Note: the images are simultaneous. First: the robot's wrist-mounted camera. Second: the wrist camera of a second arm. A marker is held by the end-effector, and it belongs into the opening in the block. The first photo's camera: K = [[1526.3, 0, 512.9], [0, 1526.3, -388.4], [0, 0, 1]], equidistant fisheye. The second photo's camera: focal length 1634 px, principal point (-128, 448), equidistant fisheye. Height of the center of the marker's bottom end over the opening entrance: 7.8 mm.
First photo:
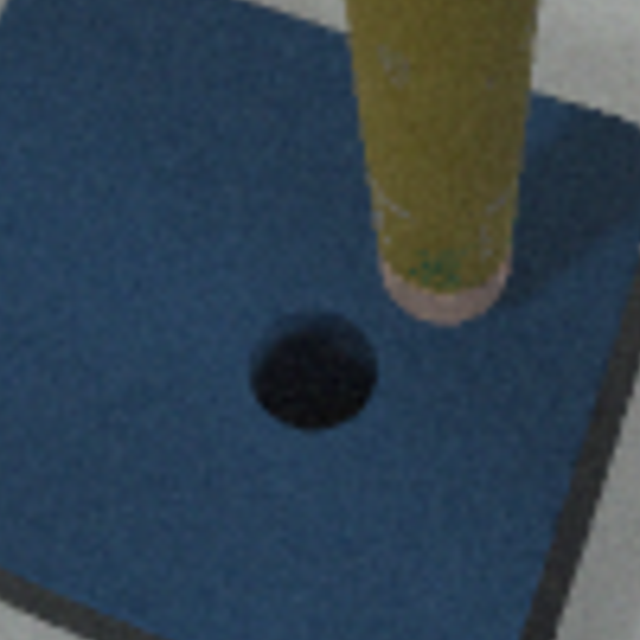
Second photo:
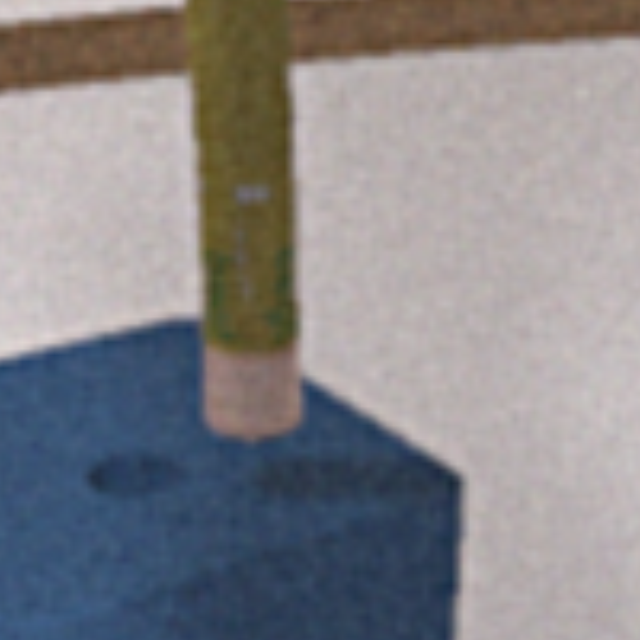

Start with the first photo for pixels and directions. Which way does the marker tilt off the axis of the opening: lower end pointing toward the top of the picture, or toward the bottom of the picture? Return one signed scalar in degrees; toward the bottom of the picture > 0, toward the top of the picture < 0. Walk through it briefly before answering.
Lower end at (445, 266)
50 mm back along its center line: (442, 59)
If it were straight, that would be at (442, 59)
The difference has a component of 0.0 px toward the top of the picture
At about 13.32 px/mm, that's 0.0 / 13.32 = 0.0 mm
Its tail end leans asin(0.0 / 50) = 0° that way
Answer: 0
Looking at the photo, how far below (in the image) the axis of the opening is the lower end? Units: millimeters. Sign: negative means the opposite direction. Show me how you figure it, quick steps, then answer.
Lower end at (445, 266), opening at (312, 369)
Gap along the axis ≈ 7.8 mm
Pushed straight in, it lands at (445, 287)
Its miss has a component of 86.7 px toward the top of the picture
Scale that way ≈ 9.38 px/mm
Offset = 86.7 / 9.38 = 9.2 mm
Answer: -9.2
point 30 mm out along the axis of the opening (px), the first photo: (282, 291)
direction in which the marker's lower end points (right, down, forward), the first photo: [-0.04, 0.66, 0.75]
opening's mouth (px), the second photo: (134, 473)
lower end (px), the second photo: (253, 423)
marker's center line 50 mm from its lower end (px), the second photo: (238, 35)
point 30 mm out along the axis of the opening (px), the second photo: (121, 257)
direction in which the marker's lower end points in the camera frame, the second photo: [0.12, 0.90, 0.42]
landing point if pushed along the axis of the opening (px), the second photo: (254, 478)
